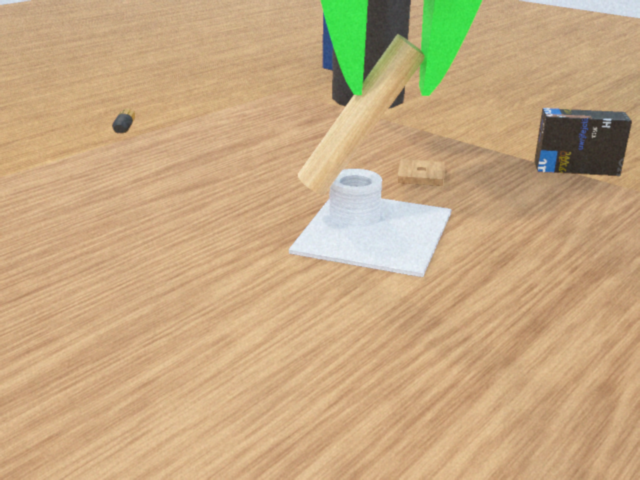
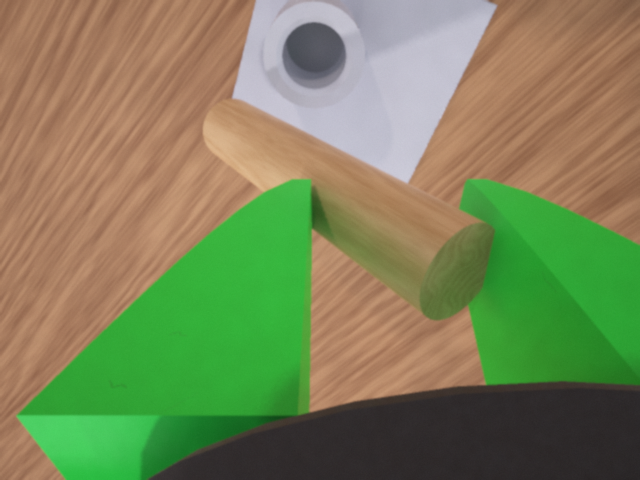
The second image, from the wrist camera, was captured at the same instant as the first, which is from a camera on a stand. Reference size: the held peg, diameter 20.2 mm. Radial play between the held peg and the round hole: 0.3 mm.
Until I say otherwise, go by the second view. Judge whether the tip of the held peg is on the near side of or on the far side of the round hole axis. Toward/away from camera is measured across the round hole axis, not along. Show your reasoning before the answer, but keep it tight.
The second view: leading end at [231, 129], round hole at [314, 58]
The first view: leading end at [311, 183], round hole at [355, 178]
Let g be the gap along the axis, d the offset away from the second view's camera, and s the offset to the right in the second view
s ≈ -18.8 mm
In the second view it looks 23.9 mm out along the axis: 0.22 g + 0.94 d + 0.27 s = 23.9
In the first view it looks -3.8 mm out along the axis: 0.92 g - 0.38 d - 0.11 s = -3.8
Solving: g = 5.8 mm, d = 29.5 mm
So: far side
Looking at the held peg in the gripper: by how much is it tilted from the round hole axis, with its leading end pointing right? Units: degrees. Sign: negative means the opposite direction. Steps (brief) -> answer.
Leading end at [231, 129]
50 mm back along its center line: [313, 180]
If it were straight, that would be at [199, 202]
The difference has a component of 103.1 px right
At about 4.03 px/mm, that's 103.1 / 4.03 = 25.6 mm
Its back end leans asin(25.6 / 50) = 31° that way, so its leading end points left
So: -31
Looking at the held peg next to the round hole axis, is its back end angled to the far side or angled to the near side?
near side
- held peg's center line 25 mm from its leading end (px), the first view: [335, 150]
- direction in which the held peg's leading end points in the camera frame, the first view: [-0.57, 0.75, 0.35]
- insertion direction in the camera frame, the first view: [-0.01, 0.88, 0.47]
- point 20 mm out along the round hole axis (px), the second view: [313, 74]
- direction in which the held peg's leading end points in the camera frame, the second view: [-0.56, -0.42, 0.71]
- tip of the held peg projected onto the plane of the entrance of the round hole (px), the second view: [234, 123]
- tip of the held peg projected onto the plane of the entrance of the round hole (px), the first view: [311, 192]
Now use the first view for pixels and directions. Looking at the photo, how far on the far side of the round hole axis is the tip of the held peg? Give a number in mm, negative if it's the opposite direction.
-22.2
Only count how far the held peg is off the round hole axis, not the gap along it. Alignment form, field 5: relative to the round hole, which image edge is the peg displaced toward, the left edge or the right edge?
Left edge
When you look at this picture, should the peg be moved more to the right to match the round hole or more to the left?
right
